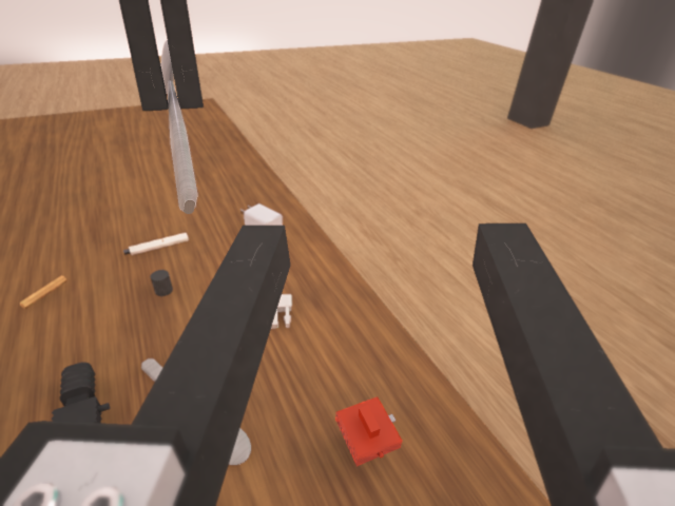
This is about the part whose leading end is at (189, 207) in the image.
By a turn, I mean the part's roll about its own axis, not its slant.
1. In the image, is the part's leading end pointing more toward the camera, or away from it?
toward

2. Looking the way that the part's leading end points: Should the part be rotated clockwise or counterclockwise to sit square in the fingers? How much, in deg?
clockwise, 15.9°
